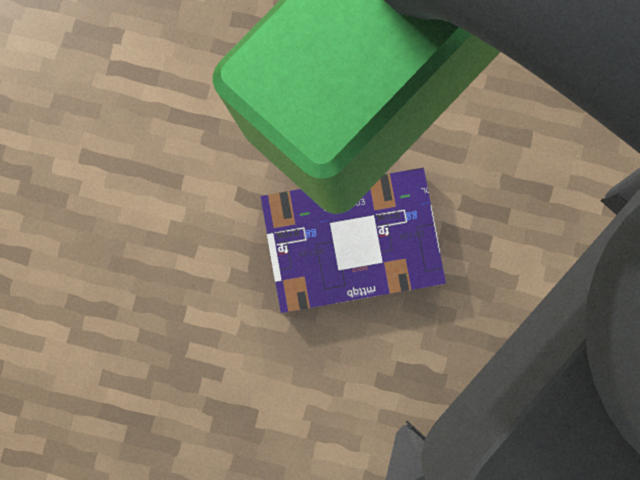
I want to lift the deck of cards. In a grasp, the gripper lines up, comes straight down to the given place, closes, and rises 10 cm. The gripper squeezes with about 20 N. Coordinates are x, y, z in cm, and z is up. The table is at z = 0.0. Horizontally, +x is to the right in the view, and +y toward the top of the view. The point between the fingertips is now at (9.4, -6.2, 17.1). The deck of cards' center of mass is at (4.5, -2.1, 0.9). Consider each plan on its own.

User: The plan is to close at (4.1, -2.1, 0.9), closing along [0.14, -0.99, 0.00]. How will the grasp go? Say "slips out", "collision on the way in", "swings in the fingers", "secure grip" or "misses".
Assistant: secure grip

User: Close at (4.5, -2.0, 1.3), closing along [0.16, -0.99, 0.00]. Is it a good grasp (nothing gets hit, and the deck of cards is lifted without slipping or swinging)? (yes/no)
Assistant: yes

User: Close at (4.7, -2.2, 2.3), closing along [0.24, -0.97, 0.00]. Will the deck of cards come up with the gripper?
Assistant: No

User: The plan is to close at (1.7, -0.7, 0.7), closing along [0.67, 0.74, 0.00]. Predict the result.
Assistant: It slips out as the fingers close.

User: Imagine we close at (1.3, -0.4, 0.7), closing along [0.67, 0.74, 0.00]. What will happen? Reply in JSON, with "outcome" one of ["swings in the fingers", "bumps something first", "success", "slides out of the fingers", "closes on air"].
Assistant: {"outcome": "slides out of the fingers"}

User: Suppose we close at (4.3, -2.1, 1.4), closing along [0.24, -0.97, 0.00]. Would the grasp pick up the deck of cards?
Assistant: Yes.

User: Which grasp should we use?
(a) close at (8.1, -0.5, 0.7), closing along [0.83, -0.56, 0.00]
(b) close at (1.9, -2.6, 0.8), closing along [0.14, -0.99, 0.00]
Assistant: (b)

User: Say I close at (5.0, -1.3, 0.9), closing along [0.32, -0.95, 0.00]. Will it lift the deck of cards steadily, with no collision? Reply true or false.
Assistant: true
